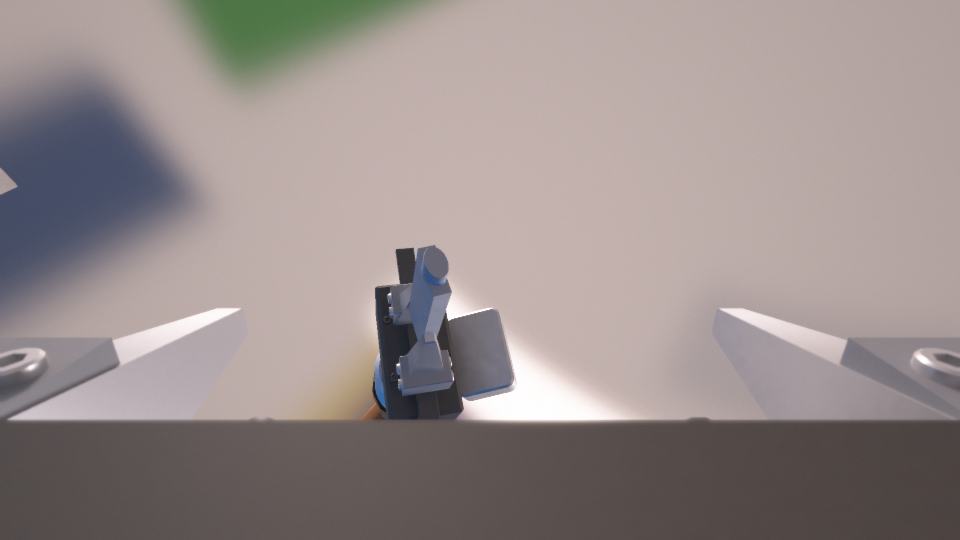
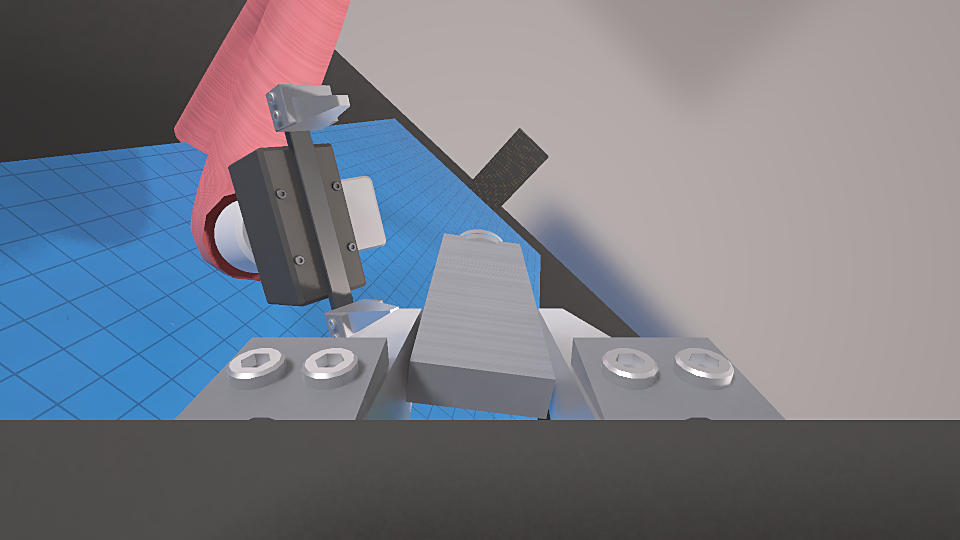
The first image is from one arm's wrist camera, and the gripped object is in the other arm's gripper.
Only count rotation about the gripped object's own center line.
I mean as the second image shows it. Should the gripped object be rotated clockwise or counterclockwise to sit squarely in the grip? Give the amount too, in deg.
8.5° counterclockwise

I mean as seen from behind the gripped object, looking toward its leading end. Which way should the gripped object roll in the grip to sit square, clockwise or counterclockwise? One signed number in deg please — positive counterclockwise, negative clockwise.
8.5

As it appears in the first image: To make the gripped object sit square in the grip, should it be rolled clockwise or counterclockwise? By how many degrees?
8.5° clockwise

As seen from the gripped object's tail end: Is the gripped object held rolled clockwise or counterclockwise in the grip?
Clockwise

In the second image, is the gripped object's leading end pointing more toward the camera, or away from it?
Away
